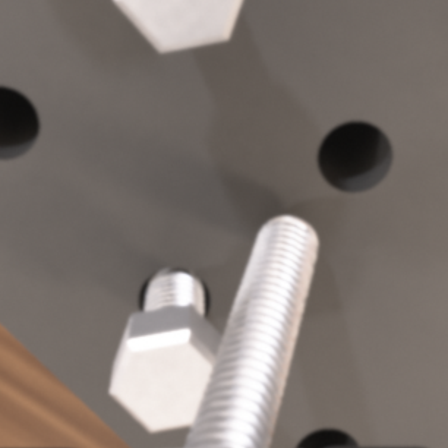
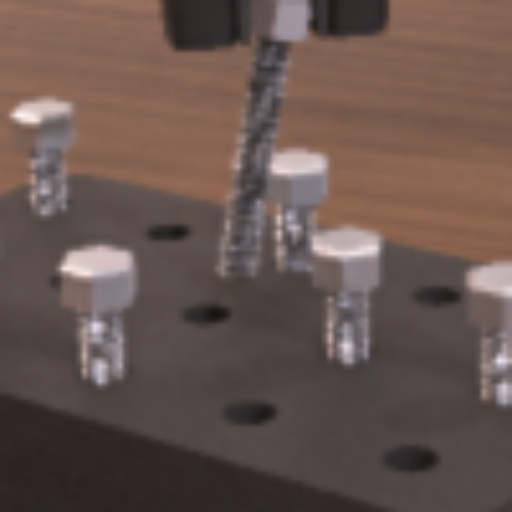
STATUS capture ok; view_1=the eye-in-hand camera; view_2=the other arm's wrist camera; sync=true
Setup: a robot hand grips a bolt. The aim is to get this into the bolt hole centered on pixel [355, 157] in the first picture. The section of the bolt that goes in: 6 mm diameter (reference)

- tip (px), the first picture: (288, 241)
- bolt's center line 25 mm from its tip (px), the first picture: (241, 398)
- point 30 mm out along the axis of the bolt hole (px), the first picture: (414, 288)
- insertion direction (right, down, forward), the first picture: [-0.02, -0.33, 0.94]
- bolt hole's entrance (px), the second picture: (205, 314)
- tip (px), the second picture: (236, 273)
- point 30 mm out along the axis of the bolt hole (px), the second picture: (197, 120)
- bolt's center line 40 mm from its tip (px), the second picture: (277, 11)
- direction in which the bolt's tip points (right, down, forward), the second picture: [-0.15, 0.97, 0.16]
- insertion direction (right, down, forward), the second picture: [0.03, 0.94, 0.33]
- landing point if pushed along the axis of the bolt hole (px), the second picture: (236, 289)
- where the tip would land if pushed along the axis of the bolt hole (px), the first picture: (286, 231)
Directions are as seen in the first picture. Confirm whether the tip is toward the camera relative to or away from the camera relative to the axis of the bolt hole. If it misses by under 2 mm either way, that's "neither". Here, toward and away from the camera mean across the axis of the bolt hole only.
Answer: away
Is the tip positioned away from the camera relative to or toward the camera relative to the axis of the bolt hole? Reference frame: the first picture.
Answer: away
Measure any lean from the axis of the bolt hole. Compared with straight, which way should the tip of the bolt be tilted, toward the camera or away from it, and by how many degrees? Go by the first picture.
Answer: Away from the camera, 3°
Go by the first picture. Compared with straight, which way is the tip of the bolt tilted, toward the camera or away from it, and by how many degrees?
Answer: Toward the camera, 3°
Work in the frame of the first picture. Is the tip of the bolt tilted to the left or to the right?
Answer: The tip is tilted to the right.
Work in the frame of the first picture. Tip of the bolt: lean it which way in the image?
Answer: Left
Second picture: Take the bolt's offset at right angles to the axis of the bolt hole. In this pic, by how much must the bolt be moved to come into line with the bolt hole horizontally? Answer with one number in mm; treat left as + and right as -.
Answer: +4.8 mm
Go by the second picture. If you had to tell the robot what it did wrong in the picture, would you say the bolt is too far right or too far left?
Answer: I'd say it's too far right.
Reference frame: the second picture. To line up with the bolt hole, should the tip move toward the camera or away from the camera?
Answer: toward
